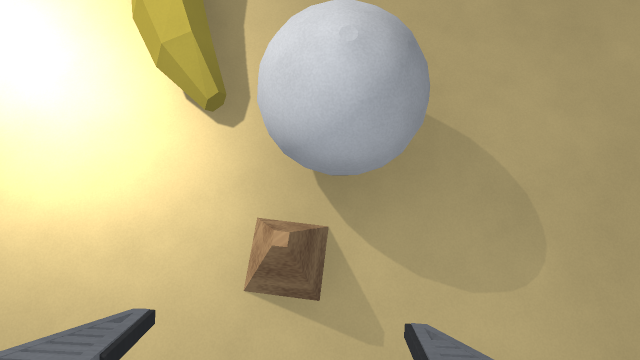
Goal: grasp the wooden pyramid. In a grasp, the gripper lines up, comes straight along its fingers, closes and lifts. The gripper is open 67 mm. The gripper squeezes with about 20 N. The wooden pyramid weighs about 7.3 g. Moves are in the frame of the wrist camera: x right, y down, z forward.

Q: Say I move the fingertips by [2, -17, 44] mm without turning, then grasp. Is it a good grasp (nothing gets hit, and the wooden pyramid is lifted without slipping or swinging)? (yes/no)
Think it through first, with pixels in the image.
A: Open fingertips: [206, 233] and [385, 242]
Their height above the table: 15 mm
Way in: clear.
The fingers overlap it by 20 mm from their tips.
Width at the pads: 19 mm
Once gripped, the pads press on it about 20° from head-on.
Weight: about 7.3 g
Center of mass: [285, 252]
The pads can hold that.
Answer: yes

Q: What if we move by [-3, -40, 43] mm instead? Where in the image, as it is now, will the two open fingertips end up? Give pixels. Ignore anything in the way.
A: [193, 171] and [373, 181]

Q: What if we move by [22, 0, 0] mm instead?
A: [238, 316] and [487, 329]
